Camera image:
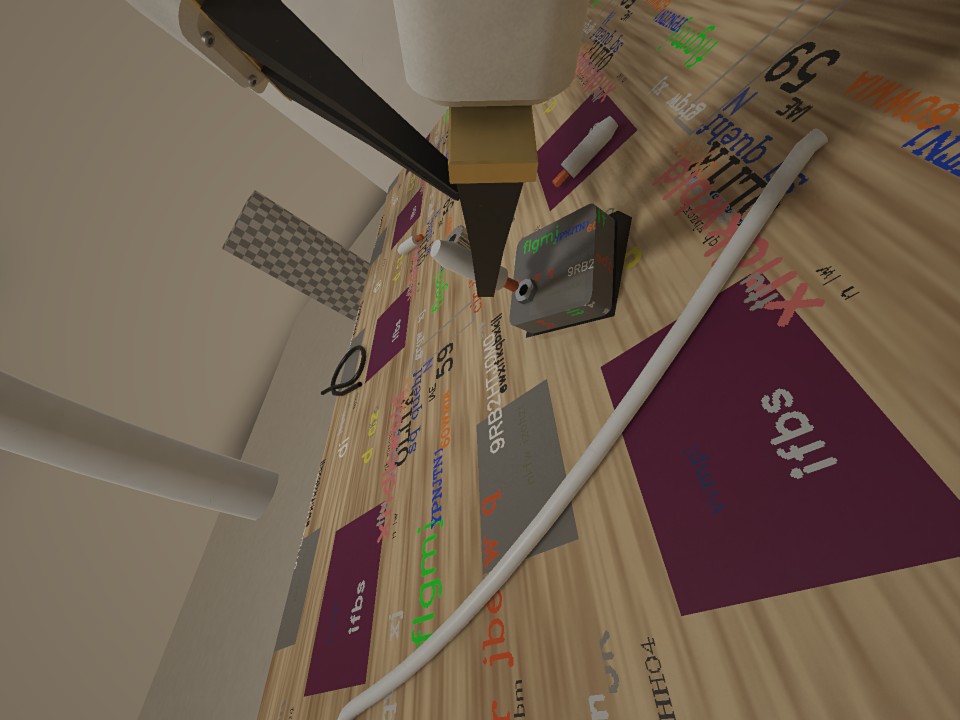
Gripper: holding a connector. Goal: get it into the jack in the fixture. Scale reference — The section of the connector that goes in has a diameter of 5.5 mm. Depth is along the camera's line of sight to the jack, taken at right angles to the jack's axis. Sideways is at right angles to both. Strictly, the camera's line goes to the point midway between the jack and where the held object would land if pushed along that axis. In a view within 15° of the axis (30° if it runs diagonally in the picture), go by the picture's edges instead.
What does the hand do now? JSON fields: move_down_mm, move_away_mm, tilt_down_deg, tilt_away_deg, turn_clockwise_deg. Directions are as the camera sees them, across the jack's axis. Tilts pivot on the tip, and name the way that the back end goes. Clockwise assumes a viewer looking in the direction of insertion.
{"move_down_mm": -0.3, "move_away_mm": 0.1, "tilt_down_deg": 0, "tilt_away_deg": 0, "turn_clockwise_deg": 0}
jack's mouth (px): (523, 289)
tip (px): (516, 287)
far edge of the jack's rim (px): (520, 288)
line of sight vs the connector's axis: 54°
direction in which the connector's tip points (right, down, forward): [0.78, 0.25, 0.58]
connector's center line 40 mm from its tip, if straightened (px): (450, 255)
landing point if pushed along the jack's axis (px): (523, 290)
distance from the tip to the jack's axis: 0 mm
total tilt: 0°
